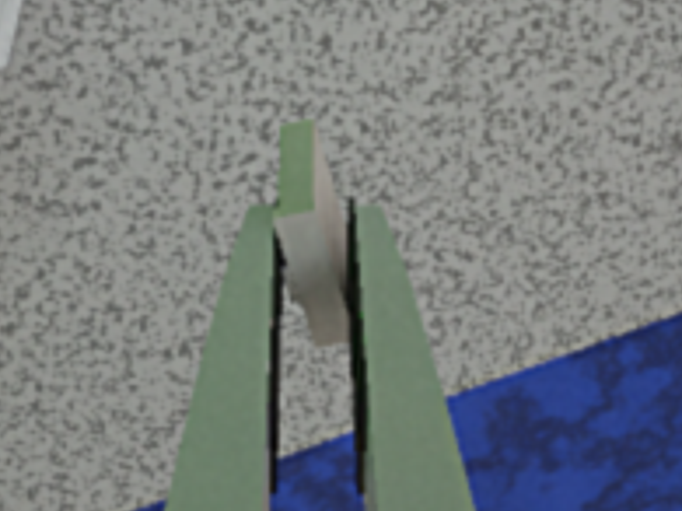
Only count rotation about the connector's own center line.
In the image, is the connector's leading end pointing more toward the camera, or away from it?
away

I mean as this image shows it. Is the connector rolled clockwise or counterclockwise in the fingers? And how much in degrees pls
14.2 degrees counterclockwise

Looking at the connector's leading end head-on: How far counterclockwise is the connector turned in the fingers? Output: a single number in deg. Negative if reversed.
-14.2

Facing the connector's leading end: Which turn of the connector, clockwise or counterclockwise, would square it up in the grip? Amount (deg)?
14.2 degrees counterclockwise
